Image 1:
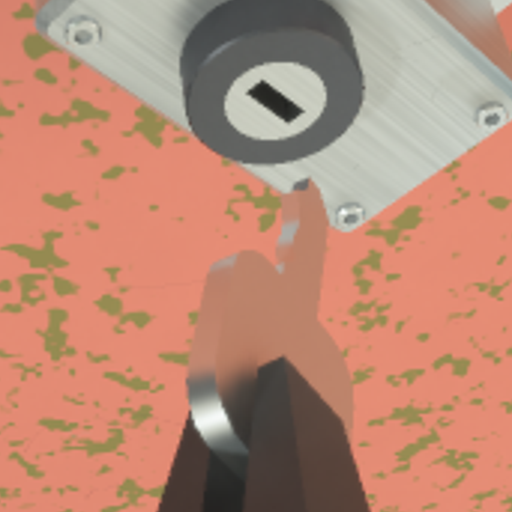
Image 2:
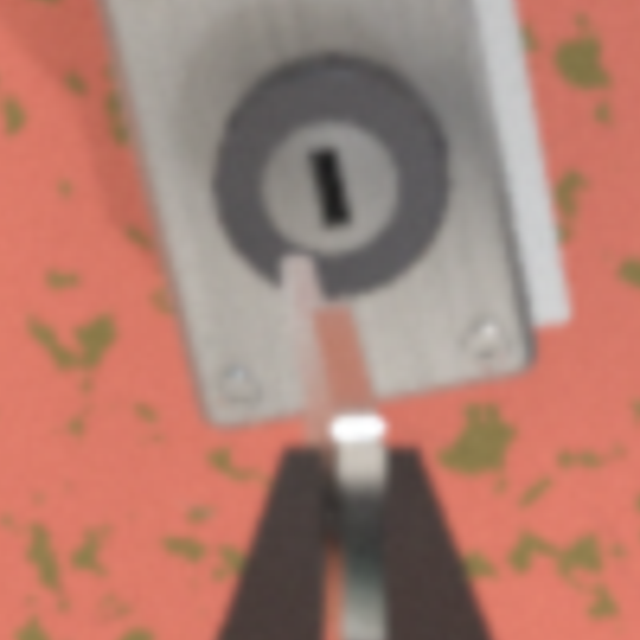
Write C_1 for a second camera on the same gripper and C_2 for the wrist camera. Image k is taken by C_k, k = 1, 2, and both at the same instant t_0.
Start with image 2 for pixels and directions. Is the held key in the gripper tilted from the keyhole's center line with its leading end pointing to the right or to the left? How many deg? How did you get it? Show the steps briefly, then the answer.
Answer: Leading end at [294, 276]
30 mm back along its center line: [335, 452]
If it were straight, that would be at [280, 388]
The difference has a component of 61.8 px to the right
At about 11.72 px/mm, that's 61.8 / 11.72 = 5.3 mm
Its tail end leans asin(5.3 / 30) = 10° that way, so its leading end points to the left
So: left, 10°

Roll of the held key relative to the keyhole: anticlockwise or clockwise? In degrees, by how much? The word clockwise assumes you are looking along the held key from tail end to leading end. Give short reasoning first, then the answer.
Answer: Across its leading end, its midline runs from [281, 277] to [306, 275]
Matched to the keyhole, that would run from [282, 279] to [306, 273]
So it's rolled about 11° clockwise
So: clockwise, 11°

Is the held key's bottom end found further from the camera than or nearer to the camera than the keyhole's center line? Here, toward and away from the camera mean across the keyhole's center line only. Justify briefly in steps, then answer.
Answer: Image 2: leading end at [294, 276], keyhole at [330, 188]
Image 1: leading end at [306, 186], keyhole at [275, 101]
Let g be the gap along the axis, d the offset away from image 2's camera, and s the offset to the right in image 2
s ≈ -2.7 mm
In image 2 it looks 8.7 mm out along the axis: 0.28 g + 0.96 d + 0.02 s = 8.7
In image 1 it looks 11.0 mm out along the axis: 0.68 g - 0.71 d + 0.21 s = 11.0
Solving: g = 20.3 mm, d = 3.2 mm
So: further

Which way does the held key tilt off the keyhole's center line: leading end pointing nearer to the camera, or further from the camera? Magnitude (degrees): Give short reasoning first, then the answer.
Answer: If it were straight, the held key would be seen about 19° from end-on
It's seen about 31° from end-on
Its tail end leans 31 - 19 = 12° further from the camera, so its leading end points nearer to the camera
So: nearer, 12°

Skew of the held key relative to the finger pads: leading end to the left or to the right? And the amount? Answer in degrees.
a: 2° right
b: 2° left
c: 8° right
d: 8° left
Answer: d
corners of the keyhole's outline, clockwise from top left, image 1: [245, 92], [262, 79], [305, 110], [288, 123]
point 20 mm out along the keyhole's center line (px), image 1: [296, 207]
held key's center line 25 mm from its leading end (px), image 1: [286, 330]
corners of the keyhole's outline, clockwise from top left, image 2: [306, 151], [336, 145], [353, 224], [324, 230]
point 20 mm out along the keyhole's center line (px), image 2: [325, 246]
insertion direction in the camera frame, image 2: [0.09, -0.39, 0.92]
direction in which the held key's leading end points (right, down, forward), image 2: [-0.07, -0.57, 0.82]
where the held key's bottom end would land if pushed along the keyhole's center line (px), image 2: [301, 214]
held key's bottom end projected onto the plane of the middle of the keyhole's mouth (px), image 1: [283, 78]

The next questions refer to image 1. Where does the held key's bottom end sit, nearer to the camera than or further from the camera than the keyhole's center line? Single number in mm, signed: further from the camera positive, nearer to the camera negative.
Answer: -3.8

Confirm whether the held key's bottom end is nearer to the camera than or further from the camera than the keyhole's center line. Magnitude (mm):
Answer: nearer, 3.8 mm
